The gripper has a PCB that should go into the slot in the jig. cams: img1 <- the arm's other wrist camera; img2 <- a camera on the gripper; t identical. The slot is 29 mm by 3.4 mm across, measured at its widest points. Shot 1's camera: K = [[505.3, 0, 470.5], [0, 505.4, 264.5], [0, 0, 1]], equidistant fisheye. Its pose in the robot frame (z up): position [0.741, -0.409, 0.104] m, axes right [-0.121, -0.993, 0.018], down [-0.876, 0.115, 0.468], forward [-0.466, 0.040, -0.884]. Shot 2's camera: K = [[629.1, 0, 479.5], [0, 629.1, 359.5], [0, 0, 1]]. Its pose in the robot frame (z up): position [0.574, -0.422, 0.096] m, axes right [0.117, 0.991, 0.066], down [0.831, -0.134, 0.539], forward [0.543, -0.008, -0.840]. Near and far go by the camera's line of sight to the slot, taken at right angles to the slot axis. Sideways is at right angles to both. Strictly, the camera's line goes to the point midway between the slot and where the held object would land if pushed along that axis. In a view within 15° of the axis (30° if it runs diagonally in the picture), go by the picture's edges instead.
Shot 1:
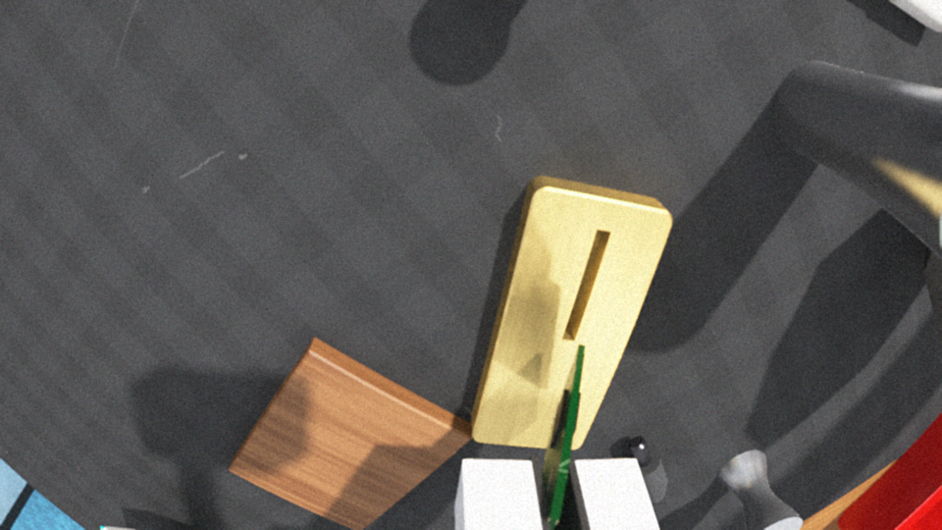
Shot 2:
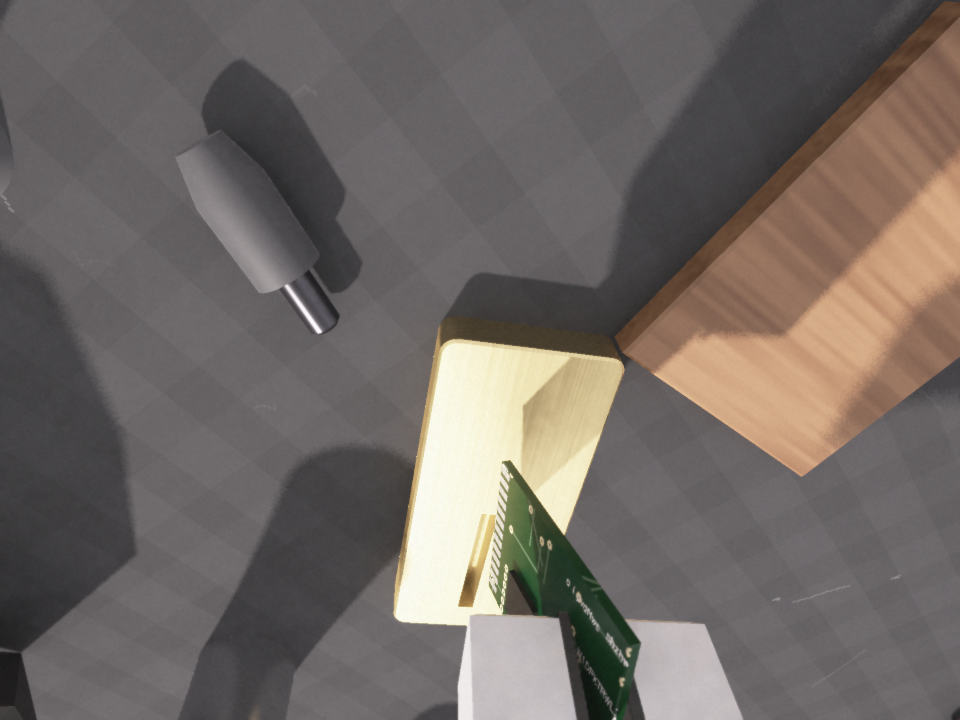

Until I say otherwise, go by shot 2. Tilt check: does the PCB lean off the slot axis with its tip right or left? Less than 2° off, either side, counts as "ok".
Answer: Left

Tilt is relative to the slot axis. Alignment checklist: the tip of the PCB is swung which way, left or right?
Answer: left

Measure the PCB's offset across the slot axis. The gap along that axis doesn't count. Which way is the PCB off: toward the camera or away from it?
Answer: Toward the camera, 20 mm.

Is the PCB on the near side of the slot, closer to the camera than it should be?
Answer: Yes

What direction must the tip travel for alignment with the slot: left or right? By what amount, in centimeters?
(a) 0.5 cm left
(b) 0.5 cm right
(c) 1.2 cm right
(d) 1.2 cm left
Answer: a
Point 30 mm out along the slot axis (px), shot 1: (620, 375)
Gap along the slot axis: 0.9 cm

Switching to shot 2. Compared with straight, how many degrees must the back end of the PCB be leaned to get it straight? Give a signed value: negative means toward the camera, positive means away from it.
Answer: +7°

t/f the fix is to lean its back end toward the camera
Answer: false
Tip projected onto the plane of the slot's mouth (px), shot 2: (494, 491)
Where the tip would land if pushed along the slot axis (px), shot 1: (562, 361)
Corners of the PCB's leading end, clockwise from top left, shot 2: (501, 460), (510, 459), (495, 583), (487, 584)
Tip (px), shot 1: (568, 384)
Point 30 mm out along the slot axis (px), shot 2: (487, 707)
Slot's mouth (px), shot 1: (585, 288)
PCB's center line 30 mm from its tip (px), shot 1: (548, 496)

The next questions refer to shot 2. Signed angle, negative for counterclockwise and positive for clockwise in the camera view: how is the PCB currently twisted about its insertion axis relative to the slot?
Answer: -4°

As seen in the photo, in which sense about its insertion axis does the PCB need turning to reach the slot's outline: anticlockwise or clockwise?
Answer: clockwise
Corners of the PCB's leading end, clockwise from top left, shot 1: (578, 343), (586, 344), (558, 418), (552, 417)
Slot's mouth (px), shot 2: (476, 563)
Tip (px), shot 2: (498, 524)

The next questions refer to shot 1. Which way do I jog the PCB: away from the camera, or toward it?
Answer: toward

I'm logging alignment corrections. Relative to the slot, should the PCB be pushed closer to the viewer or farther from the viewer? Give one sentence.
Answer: It should be pushed closer to the viewer.
